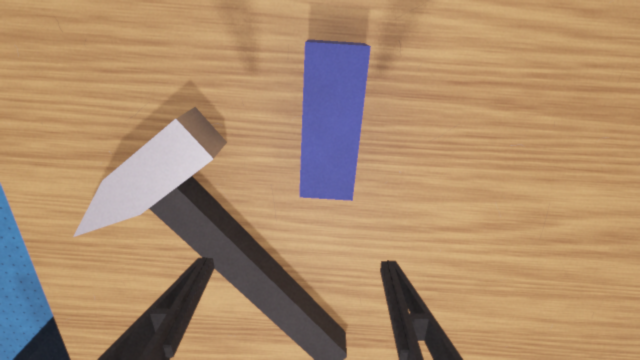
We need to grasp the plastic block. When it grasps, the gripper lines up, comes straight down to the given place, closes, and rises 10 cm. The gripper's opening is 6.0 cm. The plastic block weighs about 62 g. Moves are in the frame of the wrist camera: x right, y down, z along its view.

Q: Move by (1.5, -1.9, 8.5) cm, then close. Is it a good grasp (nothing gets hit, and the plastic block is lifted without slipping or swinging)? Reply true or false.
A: false
